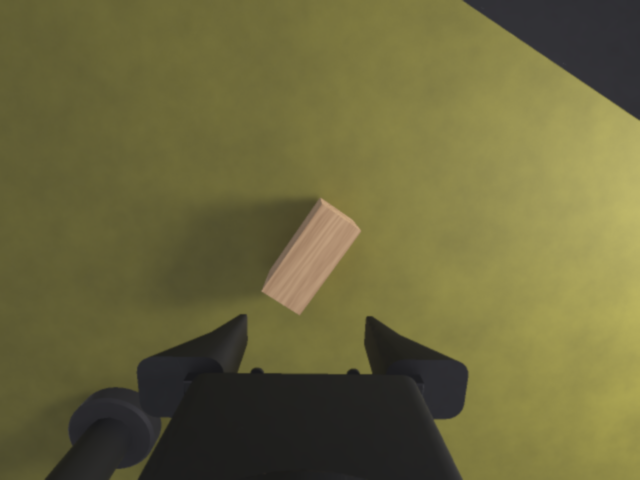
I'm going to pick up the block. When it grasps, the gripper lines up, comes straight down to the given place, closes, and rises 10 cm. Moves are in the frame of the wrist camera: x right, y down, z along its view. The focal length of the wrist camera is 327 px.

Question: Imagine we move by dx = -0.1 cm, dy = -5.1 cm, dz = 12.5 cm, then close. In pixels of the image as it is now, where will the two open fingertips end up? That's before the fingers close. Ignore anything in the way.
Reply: (277, 233) and (344, 235)

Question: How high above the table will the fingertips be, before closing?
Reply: 3.2 cm

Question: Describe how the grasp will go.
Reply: A finger hits the block on the way in.
